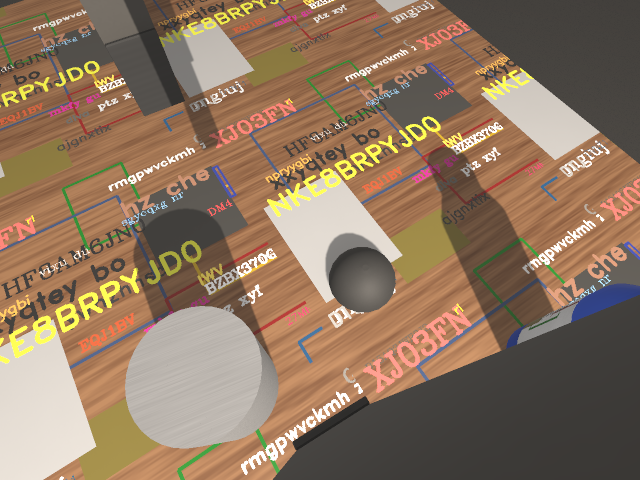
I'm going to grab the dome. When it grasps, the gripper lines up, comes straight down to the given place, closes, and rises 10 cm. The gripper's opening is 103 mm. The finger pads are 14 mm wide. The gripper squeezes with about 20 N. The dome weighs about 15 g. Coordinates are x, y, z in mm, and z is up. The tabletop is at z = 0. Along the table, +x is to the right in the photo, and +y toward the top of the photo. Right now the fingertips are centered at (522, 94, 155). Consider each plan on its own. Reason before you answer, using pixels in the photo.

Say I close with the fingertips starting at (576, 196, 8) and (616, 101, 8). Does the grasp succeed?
Open fingertips: (359, 201) and (430, 331)
Their height above the table: 8 mm
Way in: clear.
The fingers overlap it by 8 mm from their tips.
They only catch its edge, so the first finger pushes it aside.
Answer: No.

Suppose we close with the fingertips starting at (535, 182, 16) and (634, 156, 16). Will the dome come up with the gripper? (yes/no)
Open fingertips: (302, 212) and (450, 247)
Their height above the table: 16 mm
Way in: clear.
Between the pads: nothing. They close 9 mm to the side of it.
Answer: no

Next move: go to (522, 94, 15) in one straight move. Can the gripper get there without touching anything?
Path of the gripper's tip: (230, 234) to (278, 340)
Height above the table: 155 mm to 15 mm
Nothing is in the way.
Answer: Yes.

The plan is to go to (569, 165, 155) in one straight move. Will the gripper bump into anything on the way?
Path of the gripper's tip: (230, 234) to (385, 54)
Height above the table: 155 mm to 155 mm
Nothing is in the way.
Answer: No

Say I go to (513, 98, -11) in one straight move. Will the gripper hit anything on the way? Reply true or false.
Path of the gripper's tip: (230, 234) to (268, 342)
Height above the table: 155 mm to -11 mm
After 155 mm, a finger hits the table at (317, 412).
Answer: true
